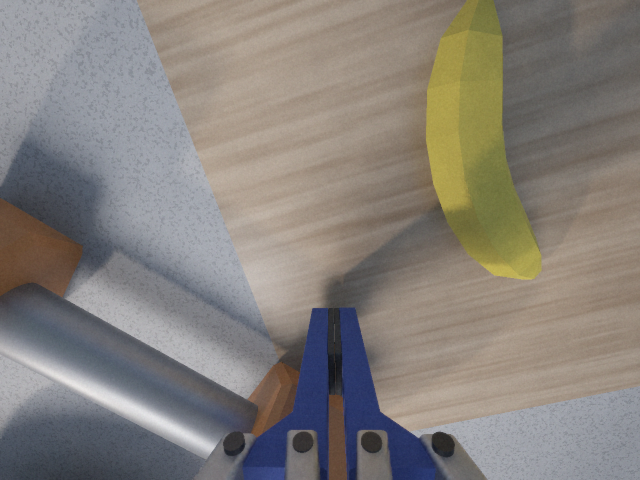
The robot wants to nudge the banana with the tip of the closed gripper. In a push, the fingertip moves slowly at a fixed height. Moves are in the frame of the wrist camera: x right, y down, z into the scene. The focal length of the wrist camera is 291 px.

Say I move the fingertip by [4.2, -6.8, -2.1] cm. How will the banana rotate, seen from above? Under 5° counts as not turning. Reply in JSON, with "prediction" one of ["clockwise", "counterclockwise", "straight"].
{"prediction": "clockwise"}

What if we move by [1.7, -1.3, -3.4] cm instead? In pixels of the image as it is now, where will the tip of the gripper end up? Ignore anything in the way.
[392, 316]
